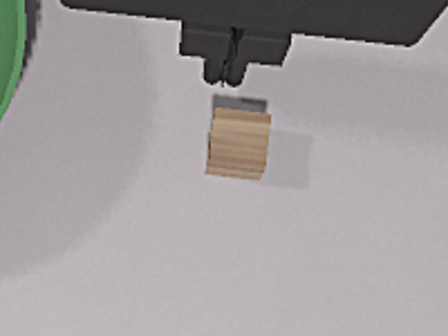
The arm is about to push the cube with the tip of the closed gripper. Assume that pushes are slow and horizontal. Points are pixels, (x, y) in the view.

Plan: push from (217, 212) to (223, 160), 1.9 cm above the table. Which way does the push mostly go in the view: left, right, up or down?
up

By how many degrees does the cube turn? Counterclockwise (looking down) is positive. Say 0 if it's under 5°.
-6
